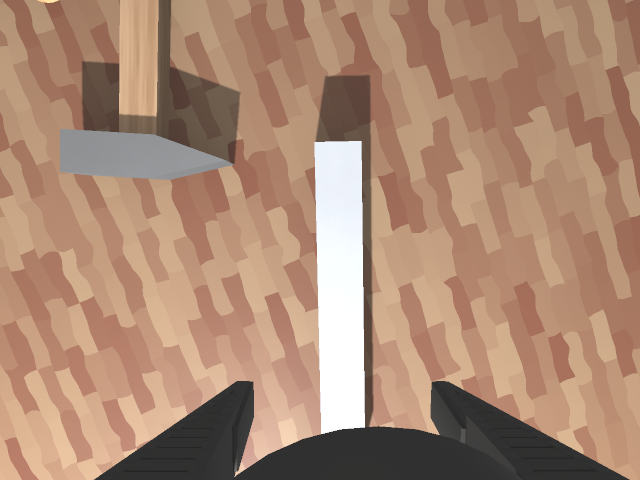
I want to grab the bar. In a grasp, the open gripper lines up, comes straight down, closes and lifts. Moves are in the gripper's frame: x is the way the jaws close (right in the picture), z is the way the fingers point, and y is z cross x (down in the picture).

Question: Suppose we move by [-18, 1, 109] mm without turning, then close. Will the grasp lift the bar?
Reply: No.

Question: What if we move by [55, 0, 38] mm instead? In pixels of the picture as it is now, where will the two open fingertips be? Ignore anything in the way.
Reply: [389, 356] and [525, 356]

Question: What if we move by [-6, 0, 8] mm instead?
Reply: [241, 388] and [409, 388]
